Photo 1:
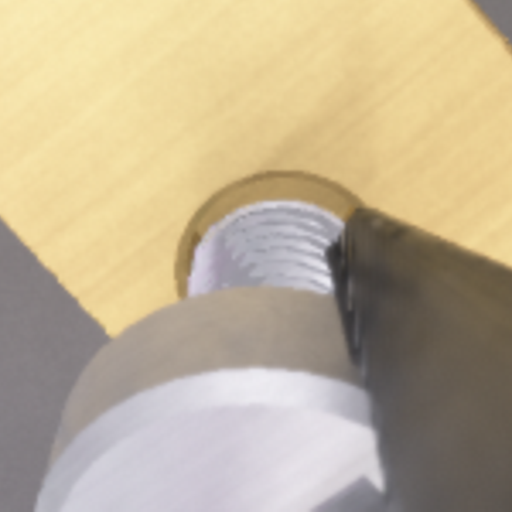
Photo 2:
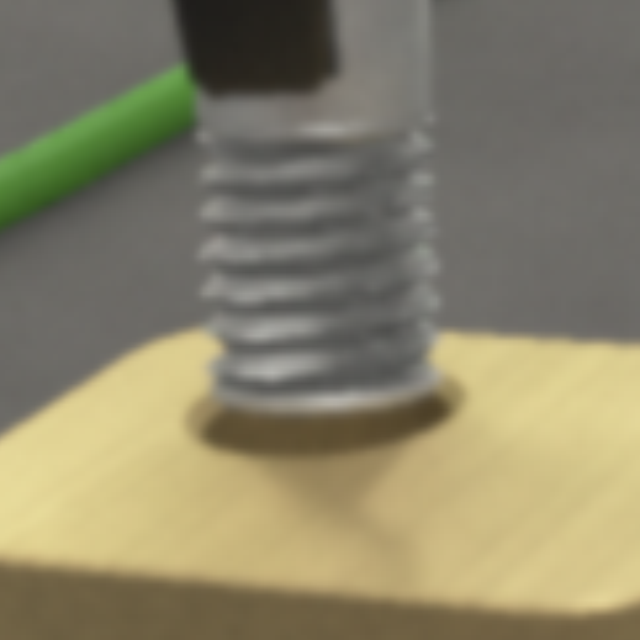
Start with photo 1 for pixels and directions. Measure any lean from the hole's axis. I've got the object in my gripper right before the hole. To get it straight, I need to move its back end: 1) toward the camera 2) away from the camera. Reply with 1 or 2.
1
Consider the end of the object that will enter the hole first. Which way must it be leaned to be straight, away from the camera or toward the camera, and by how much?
Away from the camera, 4°
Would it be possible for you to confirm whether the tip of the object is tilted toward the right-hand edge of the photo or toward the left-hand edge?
It is tilted toward the right-hand edge.
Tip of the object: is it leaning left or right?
Right.
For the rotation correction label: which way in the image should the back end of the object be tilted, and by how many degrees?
Right, 6°
